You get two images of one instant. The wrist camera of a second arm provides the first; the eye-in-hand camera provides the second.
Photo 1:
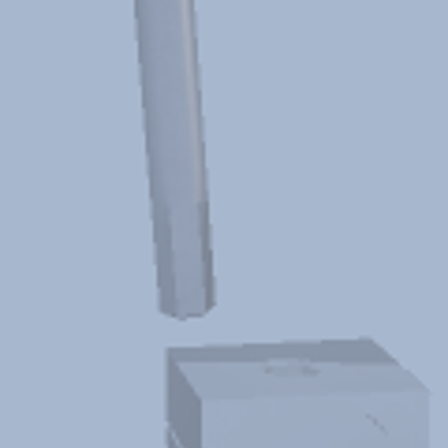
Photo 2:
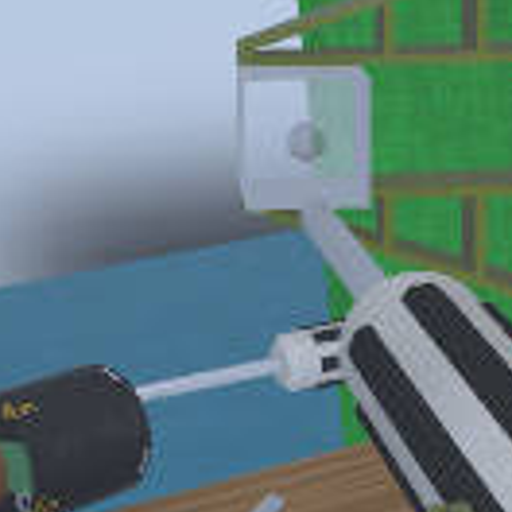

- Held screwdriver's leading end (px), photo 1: (187,310)
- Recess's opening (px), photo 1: (291,367)
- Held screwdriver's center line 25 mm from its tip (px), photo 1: (165,21)
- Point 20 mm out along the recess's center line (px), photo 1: (290,136)
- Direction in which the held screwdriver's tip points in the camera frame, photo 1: [0.10, 0.95, 0.30]
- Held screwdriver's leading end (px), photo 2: (314,213)
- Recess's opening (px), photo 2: (307,144)
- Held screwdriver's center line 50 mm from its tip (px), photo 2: (403,330)
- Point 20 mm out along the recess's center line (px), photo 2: (319,169)
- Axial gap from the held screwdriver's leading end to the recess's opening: 5.6 mm
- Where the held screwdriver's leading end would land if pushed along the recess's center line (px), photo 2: (311,206)
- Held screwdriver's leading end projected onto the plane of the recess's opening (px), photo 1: (188,374)

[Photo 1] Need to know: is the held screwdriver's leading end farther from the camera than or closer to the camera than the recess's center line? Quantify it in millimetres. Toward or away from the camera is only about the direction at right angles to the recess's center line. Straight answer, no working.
Closer, 2.2 mm

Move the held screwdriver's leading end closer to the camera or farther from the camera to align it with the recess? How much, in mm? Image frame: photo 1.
Farther, 2.2 mm

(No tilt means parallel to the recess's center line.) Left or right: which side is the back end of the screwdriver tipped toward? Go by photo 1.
Left

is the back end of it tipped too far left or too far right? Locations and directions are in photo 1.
left

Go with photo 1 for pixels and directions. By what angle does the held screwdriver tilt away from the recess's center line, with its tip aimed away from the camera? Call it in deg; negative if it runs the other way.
8

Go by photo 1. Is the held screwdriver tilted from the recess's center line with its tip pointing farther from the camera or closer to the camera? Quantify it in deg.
Farther, 8°

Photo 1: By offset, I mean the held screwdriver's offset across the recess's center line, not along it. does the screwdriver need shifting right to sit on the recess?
yes

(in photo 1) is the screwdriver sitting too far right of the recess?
no
